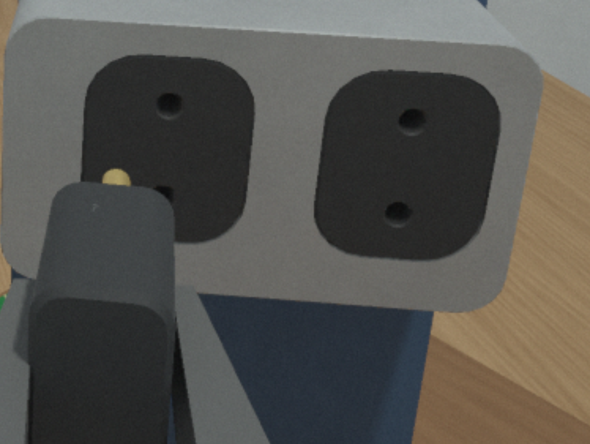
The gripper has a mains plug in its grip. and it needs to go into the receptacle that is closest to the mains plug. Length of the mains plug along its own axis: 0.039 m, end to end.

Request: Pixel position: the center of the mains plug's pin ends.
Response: (113,230)
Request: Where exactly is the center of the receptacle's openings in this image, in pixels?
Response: (165,152)
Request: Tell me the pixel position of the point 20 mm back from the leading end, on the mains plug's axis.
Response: (106,314)
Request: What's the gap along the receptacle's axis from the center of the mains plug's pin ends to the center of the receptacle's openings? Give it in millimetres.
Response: 21.6 mm
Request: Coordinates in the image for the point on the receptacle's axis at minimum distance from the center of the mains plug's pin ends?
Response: (171,221)
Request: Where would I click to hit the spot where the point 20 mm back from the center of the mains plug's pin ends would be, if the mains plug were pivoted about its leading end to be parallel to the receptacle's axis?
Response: (111,313)
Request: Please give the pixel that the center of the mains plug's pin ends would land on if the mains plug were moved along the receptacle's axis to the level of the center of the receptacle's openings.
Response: (115,161)
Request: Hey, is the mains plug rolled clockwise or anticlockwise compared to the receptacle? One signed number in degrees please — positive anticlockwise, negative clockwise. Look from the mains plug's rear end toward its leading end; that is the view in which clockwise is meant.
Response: 0
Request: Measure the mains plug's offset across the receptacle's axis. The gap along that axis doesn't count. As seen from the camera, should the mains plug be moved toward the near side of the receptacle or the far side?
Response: near
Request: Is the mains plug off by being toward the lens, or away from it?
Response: Away from the lens, 1.8 mm.
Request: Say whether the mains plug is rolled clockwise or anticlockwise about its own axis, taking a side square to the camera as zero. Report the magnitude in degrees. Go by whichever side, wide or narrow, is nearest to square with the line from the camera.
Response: 2 degrees anticlockwise
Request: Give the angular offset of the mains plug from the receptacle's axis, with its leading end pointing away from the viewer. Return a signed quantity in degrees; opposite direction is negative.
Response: -1
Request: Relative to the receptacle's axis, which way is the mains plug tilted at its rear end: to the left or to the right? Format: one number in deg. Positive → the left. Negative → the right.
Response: 2
